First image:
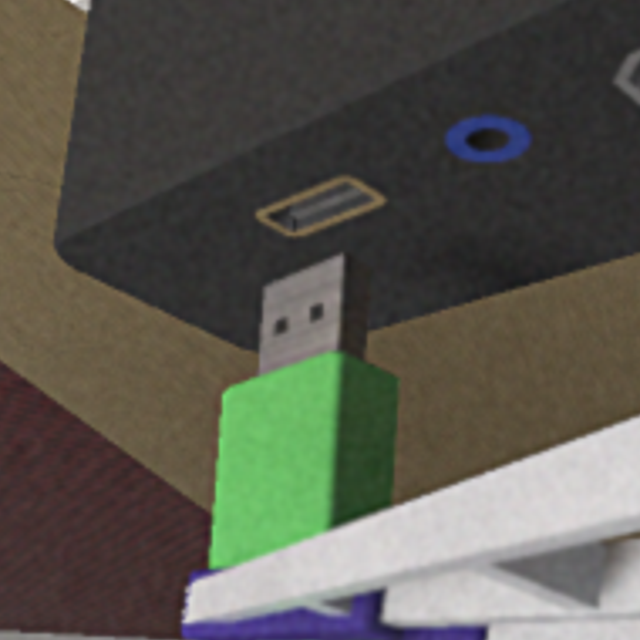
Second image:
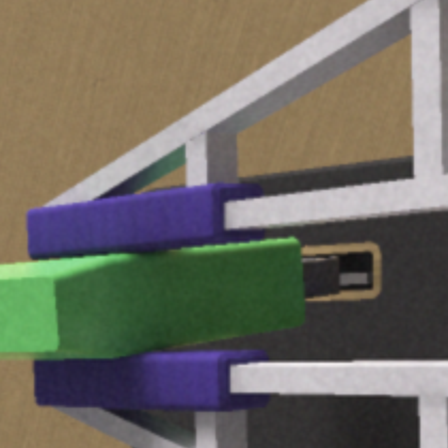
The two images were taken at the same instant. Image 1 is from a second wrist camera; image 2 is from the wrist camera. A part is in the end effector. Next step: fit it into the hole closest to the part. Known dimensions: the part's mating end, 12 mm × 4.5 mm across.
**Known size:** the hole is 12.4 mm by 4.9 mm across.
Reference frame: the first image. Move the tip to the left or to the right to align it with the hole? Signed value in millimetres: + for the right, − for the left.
-0.8
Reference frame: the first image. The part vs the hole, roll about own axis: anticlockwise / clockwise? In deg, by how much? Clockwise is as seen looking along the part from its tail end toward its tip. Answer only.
anticlockwise, 1°
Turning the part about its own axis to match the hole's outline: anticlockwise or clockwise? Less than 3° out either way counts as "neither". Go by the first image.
neither
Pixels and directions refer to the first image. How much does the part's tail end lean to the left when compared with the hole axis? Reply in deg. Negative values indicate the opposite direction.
-3
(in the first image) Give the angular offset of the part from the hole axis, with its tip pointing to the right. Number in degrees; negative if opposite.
-3
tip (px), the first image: (317, 275)
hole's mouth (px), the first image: (319, 207)
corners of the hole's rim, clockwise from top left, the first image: (263, 215), (346, 180), (377, 199), (293, 232)
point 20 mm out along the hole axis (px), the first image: (295, 384)
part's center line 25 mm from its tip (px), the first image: (301, 499)
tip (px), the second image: (297, 278)
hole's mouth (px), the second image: (330, 272)
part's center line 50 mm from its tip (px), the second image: (13, 315)
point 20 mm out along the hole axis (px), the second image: (229, 278)
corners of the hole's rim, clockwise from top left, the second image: (288, 256), (373, 250), (373, 290), (289, 293)
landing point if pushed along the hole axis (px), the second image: (334, 276)
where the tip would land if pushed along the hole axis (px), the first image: (326, 207)
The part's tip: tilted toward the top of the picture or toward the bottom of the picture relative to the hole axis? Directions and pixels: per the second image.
up
